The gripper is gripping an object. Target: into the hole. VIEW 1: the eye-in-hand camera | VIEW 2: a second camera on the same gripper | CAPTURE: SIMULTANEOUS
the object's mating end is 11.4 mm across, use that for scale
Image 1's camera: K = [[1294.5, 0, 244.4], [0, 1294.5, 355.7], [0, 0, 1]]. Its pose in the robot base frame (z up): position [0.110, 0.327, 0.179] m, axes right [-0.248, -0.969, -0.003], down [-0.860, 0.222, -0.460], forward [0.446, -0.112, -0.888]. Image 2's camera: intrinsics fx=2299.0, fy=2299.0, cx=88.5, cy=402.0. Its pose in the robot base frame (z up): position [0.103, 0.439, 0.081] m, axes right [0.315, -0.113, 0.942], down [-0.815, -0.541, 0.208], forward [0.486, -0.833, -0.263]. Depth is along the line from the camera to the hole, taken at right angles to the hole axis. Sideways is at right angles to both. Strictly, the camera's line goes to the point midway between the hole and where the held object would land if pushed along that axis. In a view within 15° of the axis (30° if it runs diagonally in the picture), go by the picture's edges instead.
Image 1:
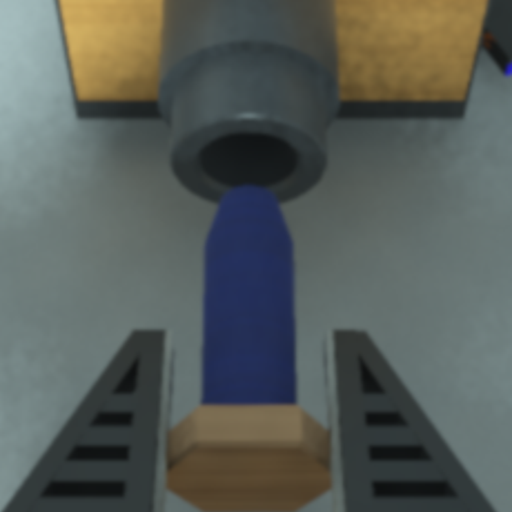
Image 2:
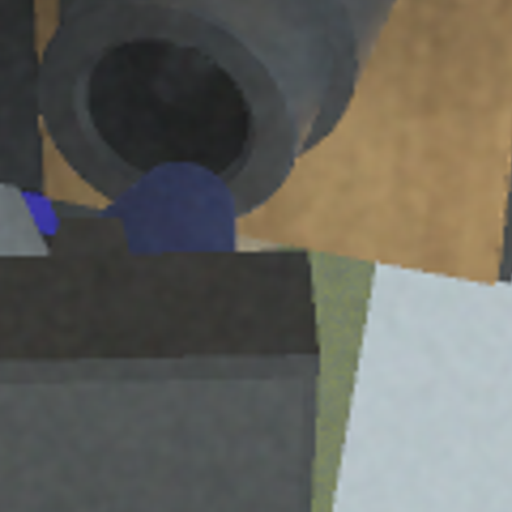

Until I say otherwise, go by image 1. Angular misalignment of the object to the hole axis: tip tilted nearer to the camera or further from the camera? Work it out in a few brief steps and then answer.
If it were straight, the object would be seen about 56° from end-on
It's seen about 54° from end-on
Its back end leans 56 - 54 = 2° nearer to the camera, so its tip points further from the camera
So: further
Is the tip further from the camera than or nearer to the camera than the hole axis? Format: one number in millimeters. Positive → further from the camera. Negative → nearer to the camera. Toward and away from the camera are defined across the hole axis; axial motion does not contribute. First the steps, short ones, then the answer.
Image 1: tip at (249, 203), hole at (248, 165)
Image 2: tip at (186, 202), hole at (163, 117)
Let g be the gap along the axis, d the offset away from image 1's camera, and s the offset to the right in image 1
s ≈ 0.0 mm
In image 1 it looks 4.9 mm out along the axis: 0.81 g + 0.58 d = 4.9
In image 2 it looks 4.6 mm across the axis (right is positive): -0.92 d + 0.4 s = 4.6
Solving: g = 9.6 mm, d = -5.0 mm
So: -5.0
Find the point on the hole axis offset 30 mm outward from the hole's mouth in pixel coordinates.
(248, 361)
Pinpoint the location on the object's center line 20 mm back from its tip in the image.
(249, 337)
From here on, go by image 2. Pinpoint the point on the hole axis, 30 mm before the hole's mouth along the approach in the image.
(28, 364)
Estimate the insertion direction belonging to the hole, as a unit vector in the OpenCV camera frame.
[0.33, -0.65, 0.68]
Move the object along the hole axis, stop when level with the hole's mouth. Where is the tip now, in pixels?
(224, 129)
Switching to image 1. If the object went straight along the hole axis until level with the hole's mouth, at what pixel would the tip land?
(249, 143)
